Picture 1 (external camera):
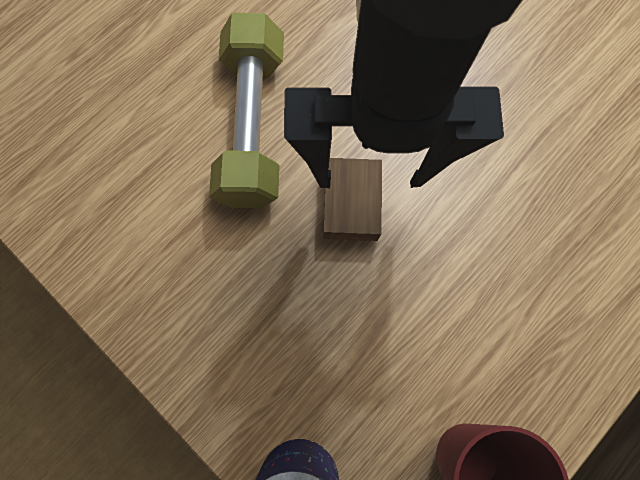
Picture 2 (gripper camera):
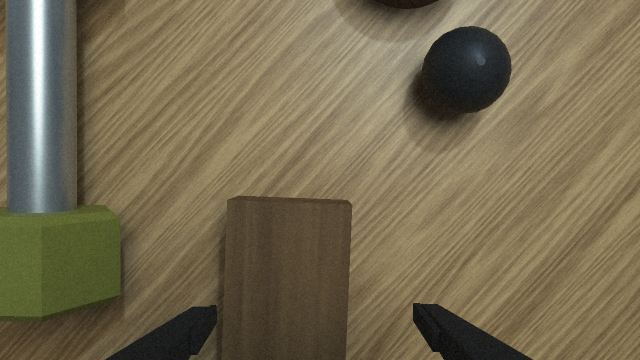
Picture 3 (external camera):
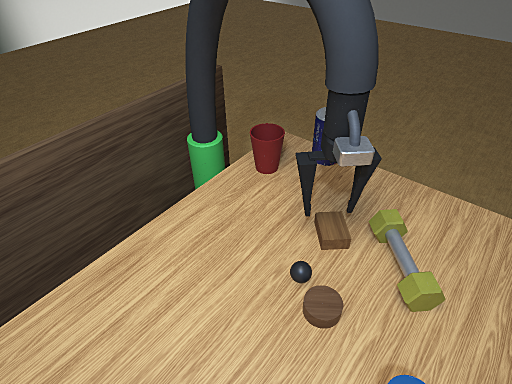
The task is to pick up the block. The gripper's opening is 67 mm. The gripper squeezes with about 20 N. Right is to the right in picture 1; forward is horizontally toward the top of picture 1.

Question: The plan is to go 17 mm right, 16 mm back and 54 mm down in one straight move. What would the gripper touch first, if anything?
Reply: The block
